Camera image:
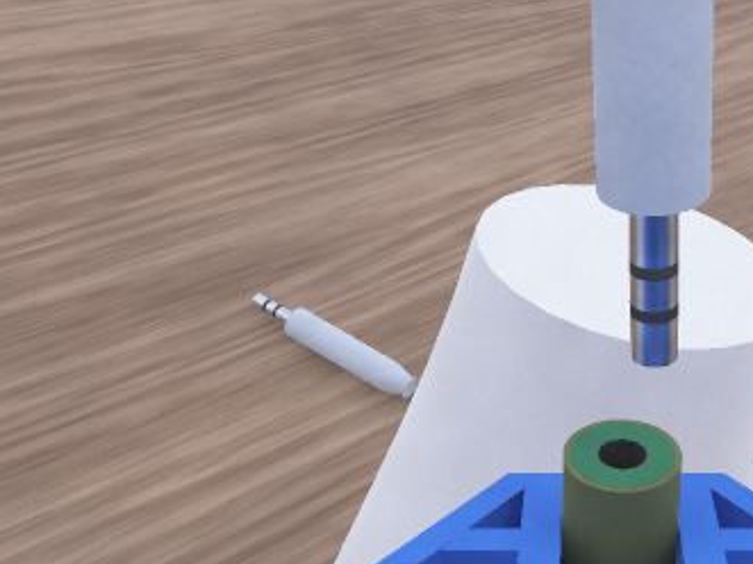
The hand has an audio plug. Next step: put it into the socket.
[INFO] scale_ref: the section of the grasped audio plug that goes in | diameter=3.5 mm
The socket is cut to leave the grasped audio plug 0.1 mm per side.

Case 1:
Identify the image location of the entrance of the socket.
(622, 454)
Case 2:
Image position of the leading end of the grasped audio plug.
(654, 360)
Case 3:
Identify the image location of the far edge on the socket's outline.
(623, 439)
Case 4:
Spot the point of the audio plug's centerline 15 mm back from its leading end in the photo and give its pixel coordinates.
(653, 176)
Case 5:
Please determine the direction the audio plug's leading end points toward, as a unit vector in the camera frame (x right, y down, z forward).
[0.03, 0.88, 0.48]
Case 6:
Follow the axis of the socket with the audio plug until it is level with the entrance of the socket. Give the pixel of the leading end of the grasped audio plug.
(650, 449)
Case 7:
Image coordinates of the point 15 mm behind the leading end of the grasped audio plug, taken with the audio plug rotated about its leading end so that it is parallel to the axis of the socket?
(662, 177)
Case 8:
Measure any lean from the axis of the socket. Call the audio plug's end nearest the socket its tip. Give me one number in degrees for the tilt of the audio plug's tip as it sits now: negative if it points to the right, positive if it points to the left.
-2°
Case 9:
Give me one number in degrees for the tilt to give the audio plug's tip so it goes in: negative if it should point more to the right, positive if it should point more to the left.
+2°
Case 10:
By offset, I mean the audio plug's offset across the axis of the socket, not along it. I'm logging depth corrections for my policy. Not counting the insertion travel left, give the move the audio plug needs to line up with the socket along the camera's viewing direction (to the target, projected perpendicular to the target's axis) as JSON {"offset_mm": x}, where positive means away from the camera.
{"offset_mm": -0.8}
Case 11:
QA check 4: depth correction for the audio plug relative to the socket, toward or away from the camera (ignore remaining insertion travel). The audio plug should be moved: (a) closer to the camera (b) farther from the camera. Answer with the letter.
a
